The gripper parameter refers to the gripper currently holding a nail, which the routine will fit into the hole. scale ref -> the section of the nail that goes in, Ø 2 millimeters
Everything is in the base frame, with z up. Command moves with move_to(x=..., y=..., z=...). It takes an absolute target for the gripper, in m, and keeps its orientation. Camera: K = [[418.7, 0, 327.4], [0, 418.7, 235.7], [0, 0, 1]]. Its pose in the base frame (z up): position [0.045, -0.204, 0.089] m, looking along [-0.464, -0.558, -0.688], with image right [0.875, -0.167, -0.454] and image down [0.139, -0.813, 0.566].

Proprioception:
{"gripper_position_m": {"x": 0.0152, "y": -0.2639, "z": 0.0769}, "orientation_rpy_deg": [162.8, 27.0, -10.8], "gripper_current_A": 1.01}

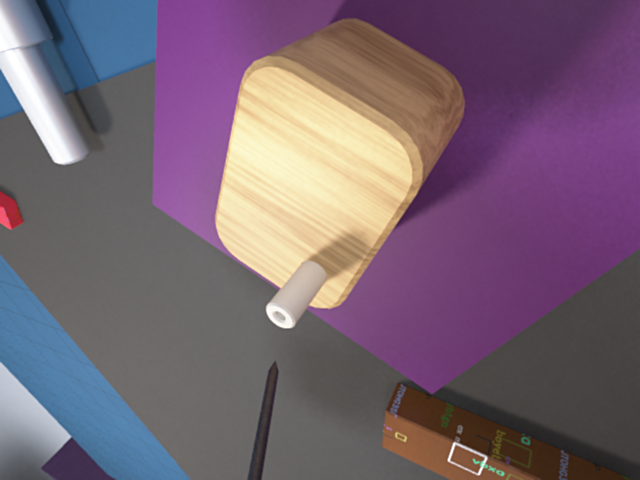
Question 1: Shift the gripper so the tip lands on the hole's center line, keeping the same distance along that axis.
move_to(x=0.0169, y=-0.2540, z=0.0769)

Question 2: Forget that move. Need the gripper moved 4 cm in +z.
move_to(x=0.0152, y=-0.2639, z=0.1169)
